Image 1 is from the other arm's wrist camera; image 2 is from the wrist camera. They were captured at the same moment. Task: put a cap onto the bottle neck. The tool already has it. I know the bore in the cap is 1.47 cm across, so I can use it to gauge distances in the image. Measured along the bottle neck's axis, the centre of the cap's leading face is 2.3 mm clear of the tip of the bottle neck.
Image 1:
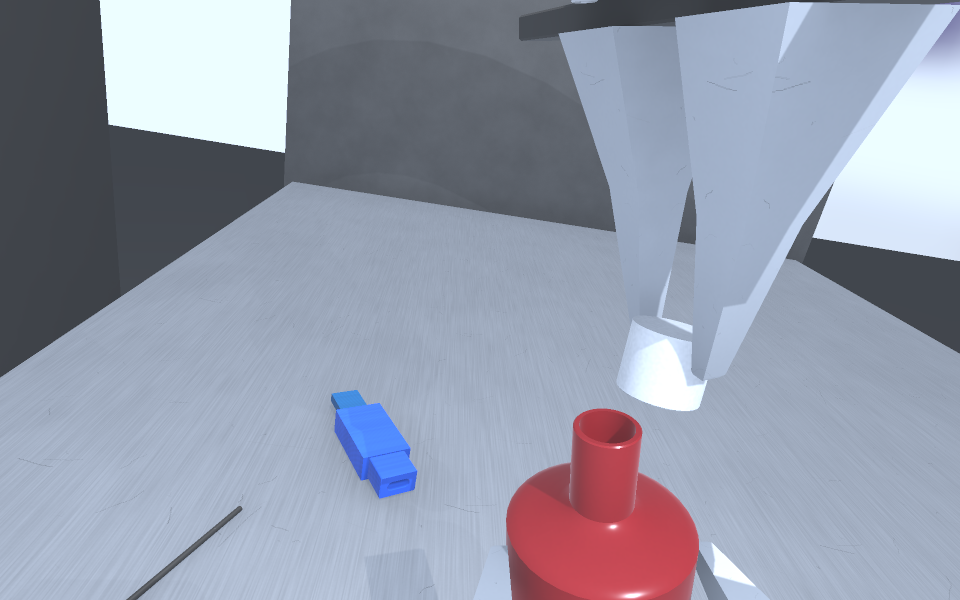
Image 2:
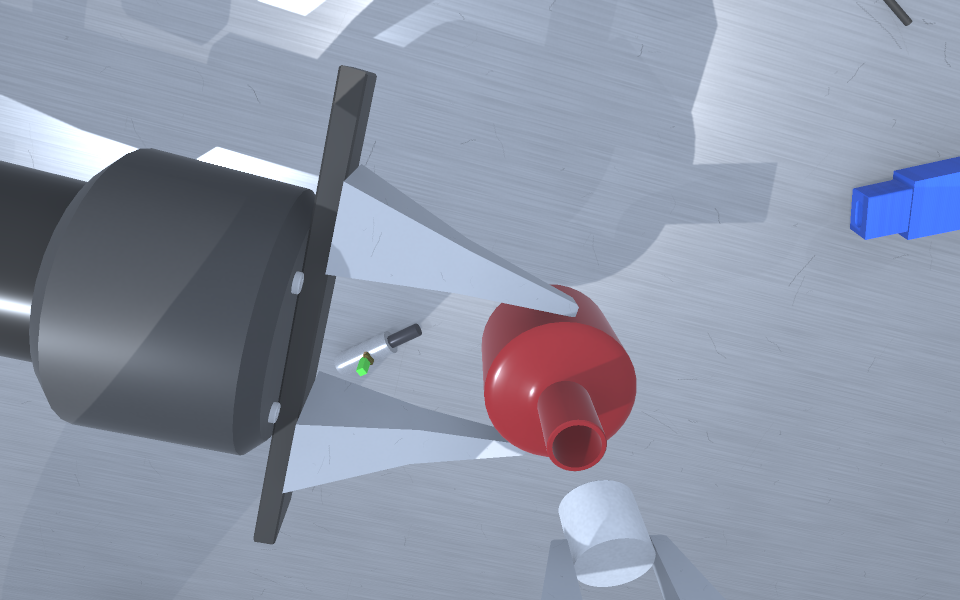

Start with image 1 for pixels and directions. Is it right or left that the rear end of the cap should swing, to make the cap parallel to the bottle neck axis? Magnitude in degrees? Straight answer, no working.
8.8° left

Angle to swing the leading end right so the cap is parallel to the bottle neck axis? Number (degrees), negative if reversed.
8.8

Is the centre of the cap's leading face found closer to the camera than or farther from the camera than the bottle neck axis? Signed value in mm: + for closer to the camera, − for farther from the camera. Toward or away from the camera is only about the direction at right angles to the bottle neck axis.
-11.5

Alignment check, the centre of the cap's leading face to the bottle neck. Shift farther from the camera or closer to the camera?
closer

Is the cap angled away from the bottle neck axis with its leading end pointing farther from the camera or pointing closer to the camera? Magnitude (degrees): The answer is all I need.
11.7° closer
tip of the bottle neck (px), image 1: [607, 426]
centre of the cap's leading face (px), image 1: [656, 393]
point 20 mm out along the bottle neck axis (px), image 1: [614, 335]
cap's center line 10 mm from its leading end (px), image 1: [669, 349]
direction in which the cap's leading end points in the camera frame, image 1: [-0.19, 0.96, 0.23]
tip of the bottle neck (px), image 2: [577, 446]
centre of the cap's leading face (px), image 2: [595, 504]
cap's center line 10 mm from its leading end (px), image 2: [608, 543]
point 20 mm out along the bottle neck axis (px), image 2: [595, 507]
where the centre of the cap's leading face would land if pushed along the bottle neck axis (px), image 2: [593, 497]
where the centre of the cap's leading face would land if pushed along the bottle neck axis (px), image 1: [655, 402]
